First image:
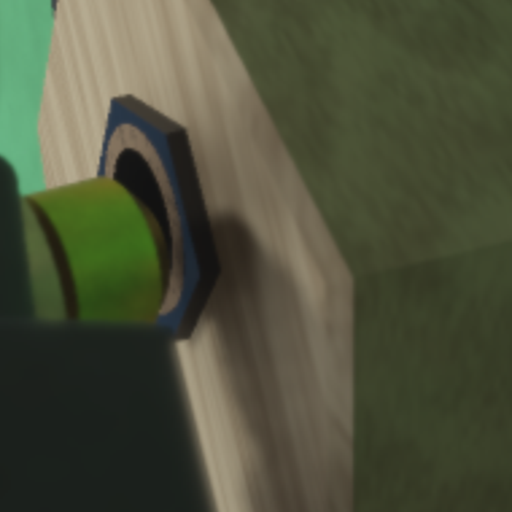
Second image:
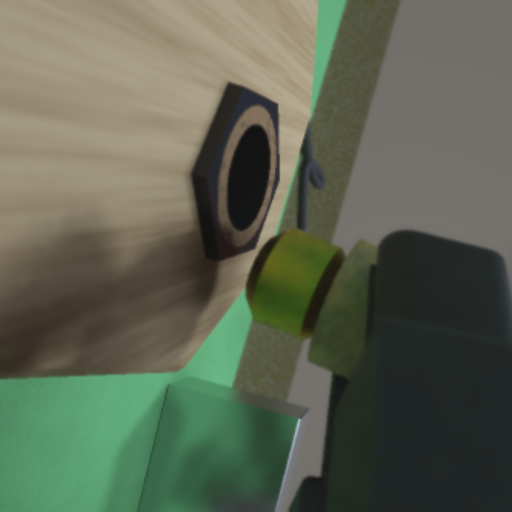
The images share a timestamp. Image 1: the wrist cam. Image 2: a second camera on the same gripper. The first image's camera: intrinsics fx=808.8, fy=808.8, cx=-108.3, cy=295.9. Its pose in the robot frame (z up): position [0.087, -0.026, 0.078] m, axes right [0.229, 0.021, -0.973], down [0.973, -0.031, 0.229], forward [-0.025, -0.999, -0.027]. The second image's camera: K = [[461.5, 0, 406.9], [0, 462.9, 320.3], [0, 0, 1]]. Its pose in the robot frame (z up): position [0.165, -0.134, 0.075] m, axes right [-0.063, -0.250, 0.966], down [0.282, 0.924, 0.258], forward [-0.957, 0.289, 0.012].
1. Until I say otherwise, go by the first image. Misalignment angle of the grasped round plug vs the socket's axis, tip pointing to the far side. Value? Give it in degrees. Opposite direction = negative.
+8

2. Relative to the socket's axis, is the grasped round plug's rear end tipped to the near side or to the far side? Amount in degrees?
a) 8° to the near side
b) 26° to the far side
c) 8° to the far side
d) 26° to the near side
a

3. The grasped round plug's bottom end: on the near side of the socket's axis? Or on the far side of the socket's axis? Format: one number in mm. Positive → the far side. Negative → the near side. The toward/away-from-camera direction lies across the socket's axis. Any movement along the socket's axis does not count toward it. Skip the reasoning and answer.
-14

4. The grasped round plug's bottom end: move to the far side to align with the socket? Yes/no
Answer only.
yes

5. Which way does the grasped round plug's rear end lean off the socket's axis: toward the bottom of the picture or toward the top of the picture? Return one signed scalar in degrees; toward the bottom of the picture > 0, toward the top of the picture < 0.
+2

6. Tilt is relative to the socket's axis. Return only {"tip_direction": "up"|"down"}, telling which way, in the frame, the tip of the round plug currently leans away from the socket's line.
{"tip_direction": "up"}
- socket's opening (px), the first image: (141, 220)
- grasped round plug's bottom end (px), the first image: (137, 251)
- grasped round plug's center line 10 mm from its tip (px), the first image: (52, 274)
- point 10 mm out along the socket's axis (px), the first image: (63, 238)
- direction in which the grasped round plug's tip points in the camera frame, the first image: [0.95, -0.26, 0.17]
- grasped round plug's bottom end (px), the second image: (263, 269)
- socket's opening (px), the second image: (250, 179)
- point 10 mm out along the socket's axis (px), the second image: (305, 194)
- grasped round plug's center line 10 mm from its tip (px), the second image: (315, 291)
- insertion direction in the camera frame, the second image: [-0.97, -0.26, -0.01]
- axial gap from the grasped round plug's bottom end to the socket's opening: 6 mm
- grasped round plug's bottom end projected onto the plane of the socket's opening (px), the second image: (229, 260)
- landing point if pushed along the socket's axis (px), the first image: (192, 238)

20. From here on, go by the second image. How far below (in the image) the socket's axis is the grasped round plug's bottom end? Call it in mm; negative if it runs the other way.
+14

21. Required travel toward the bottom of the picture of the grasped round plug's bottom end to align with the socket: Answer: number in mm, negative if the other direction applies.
-14
